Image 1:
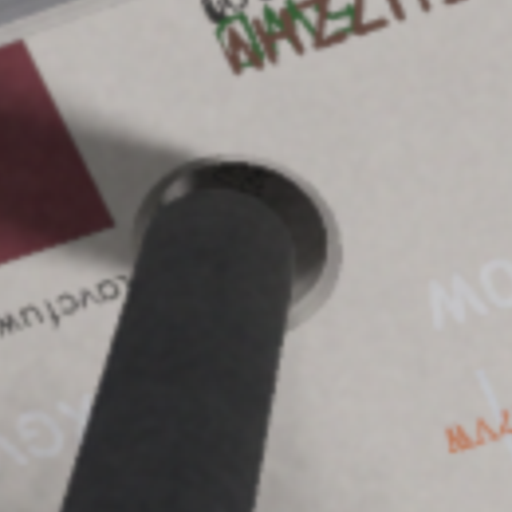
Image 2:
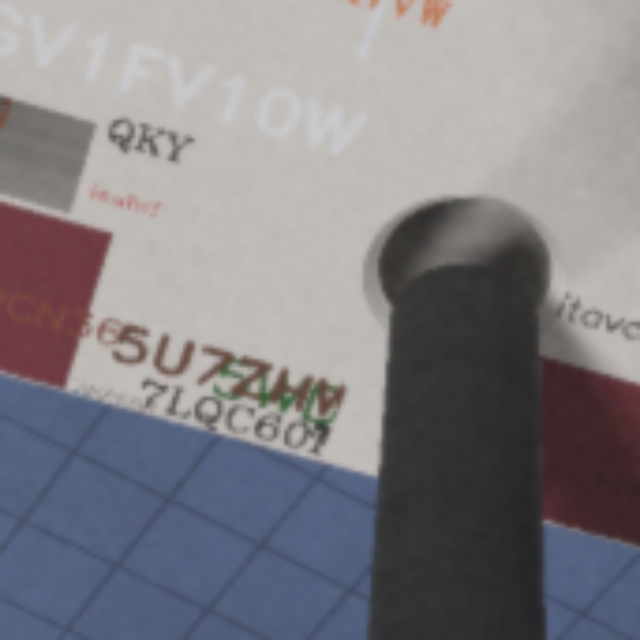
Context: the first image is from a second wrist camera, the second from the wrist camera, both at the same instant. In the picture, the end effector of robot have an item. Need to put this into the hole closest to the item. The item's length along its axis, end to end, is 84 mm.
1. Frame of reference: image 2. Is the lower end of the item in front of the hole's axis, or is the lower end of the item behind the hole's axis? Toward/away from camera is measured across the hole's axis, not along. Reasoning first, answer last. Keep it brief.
Image 2: tip at (463, 324), hole at (464, 280)
Image 1: tip at (218, 258), hole at (237, 249)
Let g be the gap along the axis, d the offset away from image 2's camera, and s the offset to the right in image 2
s ≈ 0.0 mm
In image 2 it looks 2.9 mm out along the axis: 0.58 g + 0.82 d = 2.9
In image 1 it looks 0.8 mm out along the axis: 0.46 g - 0.54 d + 0.7 s = 0.8
Solving: g = 3.2 mm, d = 1.3 mm
Answer: behind
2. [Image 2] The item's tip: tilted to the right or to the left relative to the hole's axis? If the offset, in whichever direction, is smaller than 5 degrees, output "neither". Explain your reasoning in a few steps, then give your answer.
Tip at (463, 324)
20 mm back along its center line: (459, 526)
If it were straight, that would be at (459, 526)
The difference has a component of 0.0 px to the left
At about 17.1 px/mm, that's 0.0 / 17.1 = 0.0 mm
Its back end leans asin(0.0 / 20) = 0° that way
Answer: neither
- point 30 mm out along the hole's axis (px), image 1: (182, 495)
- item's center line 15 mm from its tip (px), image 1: (191, 373)
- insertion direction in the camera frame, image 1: [-0.03, -0.47, 0.88]
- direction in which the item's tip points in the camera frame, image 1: [-0.03, -0.47, 0.88]
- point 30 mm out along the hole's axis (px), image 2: (457, 589)
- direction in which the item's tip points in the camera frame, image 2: [0.02, -0.55, 0.84]
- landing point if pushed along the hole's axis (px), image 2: (464, 295)
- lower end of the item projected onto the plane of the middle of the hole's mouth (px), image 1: (224, 235)
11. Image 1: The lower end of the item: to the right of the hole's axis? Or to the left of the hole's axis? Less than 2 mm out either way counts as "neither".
neither
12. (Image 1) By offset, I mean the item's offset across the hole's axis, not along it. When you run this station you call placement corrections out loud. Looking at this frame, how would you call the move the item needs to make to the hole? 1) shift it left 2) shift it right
2
